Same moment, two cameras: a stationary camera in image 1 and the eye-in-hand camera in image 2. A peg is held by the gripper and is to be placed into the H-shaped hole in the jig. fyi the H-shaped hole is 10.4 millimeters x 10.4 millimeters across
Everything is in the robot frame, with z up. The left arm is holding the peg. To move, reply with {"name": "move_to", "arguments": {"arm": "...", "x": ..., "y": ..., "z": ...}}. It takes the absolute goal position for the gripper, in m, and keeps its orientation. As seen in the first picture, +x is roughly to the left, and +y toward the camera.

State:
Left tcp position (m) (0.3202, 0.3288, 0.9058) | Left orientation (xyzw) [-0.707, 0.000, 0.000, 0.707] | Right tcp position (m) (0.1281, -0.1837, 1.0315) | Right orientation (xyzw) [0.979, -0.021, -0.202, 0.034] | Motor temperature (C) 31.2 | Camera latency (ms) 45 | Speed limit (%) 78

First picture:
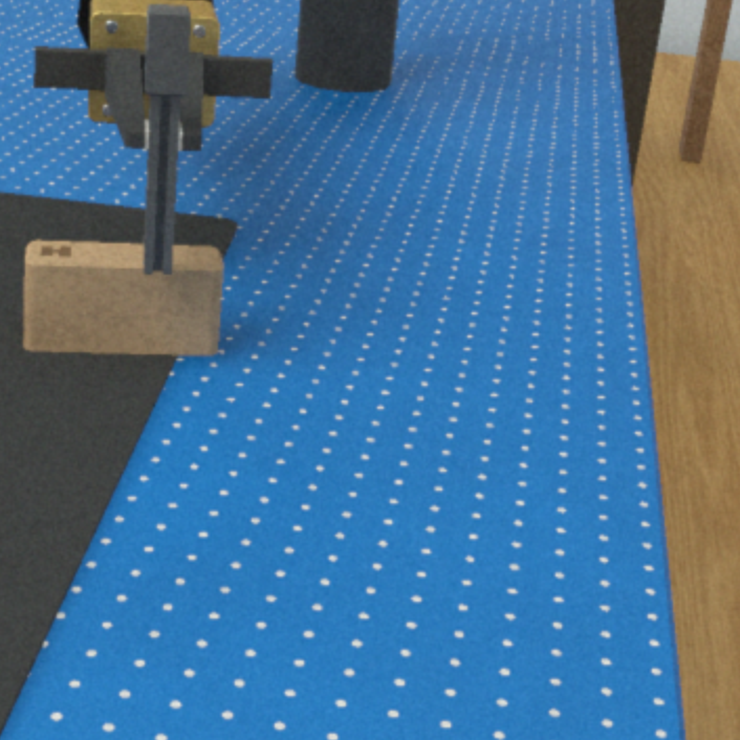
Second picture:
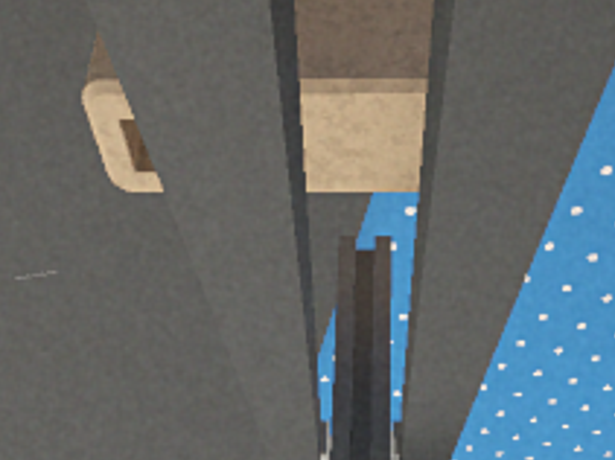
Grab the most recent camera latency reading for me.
45 ms
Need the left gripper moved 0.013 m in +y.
{"name": "move_to", "arguments": {"arm": "left", "x": 0.3202, "y": 0.3418, "z": 0.9058}}
